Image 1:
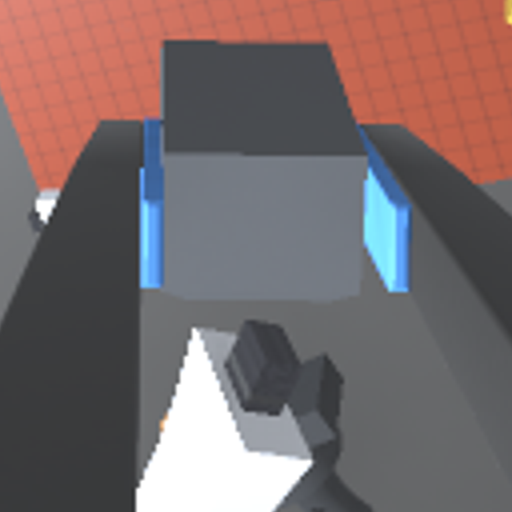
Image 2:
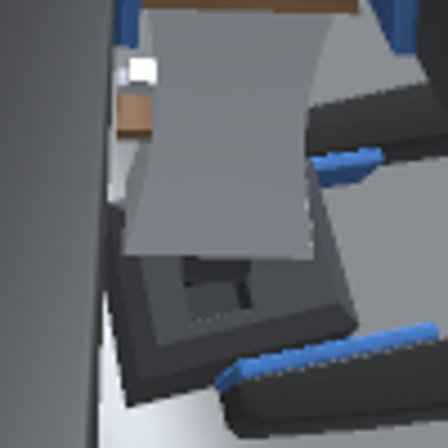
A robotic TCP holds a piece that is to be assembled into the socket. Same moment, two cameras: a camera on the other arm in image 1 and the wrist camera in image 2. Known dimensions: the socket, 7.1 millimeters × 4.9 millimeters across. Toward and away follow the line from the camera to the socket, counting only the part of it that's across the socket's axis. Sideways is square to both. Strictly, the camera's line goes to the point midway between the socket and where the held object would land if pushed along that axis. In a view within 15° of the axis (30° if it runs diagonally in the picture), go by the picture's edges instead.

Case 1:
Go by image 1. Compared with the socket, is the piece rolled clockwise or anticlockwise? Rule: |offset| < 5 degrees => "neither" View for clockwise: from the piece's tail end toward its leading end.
clockwise
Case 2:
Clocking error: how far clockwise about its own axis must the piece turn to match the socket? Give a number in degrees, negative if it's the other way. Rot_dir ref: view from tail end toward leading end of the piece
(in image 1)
-14.8
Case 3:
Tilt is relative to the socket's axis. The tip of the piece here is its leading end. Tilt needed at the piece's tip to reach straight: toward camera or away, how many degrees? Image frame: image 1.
Toward, 3.5°
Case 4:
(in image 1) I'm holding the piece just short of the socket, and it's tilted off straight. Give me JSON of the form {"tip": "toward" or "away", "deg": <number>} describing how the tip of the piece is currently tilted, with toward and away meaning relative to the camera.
{"tip": "away", "deg": 3.5}
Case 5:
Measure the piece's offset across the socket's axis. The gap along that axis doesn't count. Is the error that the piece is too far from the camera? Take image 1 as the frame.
Yes
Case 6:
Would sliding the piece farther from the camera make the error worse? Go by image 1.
Yes
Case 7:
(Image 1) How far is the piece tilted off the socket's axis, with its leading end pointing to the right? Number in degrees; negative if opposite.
21.1
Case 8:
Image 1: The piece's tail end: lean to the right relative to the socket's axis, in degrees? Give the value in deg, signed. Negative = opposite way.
-21.1
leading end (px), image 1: [274, 342]
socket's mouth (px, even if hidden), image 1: [274, 224]
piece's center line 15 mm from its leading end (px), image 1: [220, 453]
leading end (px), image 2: [213, 262]
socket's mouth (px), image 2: [216, 290]
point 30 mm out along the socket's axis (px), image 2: [264, 200]
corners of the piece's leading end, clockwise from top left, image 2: [179, 240], [245, 242], [248, 284], [180, 282]
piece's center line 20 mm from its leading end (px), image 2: [226, 120]
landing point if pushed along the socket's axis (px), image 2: [191, 306]
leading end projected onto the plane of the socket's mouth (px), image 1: [280, 208]
